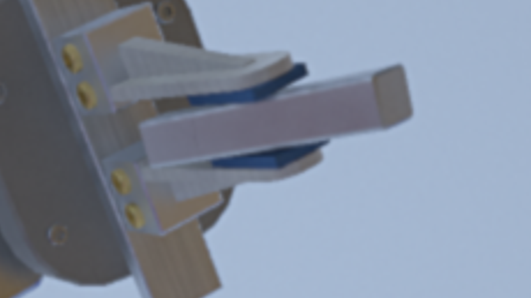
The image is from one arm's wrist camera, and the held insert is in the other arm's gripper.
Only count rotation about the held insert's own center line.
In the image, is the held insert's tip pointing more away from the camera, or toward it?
toward
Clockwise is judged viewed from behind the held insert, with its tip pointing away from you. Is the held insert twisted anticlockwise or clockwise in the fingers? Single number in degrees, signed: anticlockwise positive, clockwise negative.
8.1
